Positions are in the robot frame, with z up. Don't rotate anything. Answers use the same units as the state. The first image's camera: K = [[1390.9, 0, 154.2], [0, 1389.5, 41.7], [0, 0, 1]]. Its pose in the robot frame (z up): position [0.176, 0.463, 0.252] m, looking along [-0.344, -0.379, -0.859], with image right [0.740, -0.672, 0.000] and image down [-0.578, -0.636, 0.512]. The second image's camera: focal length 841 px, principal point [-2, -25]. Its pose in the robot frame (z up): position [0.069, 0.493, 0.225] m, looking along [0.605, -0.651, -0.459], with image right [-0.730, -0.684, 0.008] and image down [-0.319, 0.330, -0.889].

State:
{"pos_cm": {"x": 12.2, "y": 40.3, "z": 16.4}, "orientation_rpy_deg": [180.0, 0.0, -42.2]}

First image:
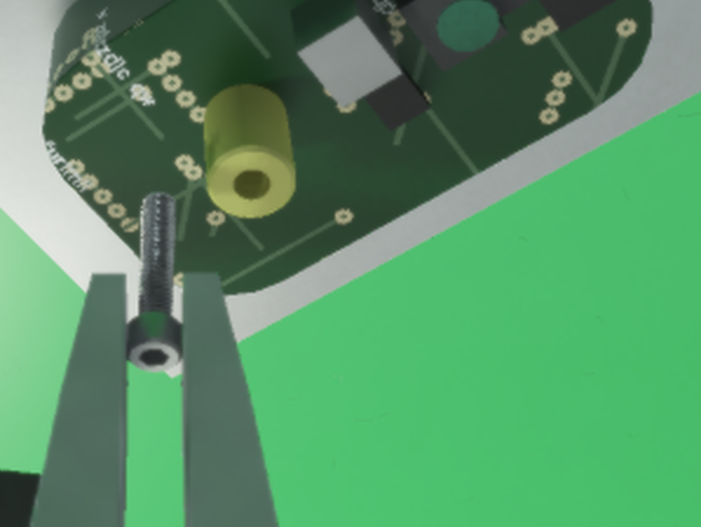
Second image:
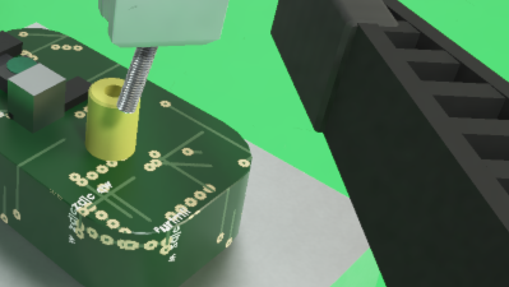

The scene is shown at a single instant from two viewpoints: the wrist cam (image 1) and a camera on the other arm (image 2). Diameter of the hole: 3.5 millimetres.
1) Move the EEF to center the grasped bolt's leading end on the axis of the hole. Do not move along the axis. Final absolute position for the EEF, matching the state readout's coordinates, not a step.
{"x": 12.8, "y": 39.7, "z": 16.4}
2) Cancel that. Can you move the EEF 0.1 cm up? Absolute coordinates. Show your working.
Now at {"x": 12.2, "y": 40.3, "z": 16.4}
Move by {"x": 0.0, "y": 0.0, "z": 0.1}
x: 12.2 + 0.0 = 12.2
y: 40.3 + 0.0 = 40.3
z: 16.4 + 0.1 = 16.5
Answer: {"x": 12.2, "y": 40.3, "z": 16.5}
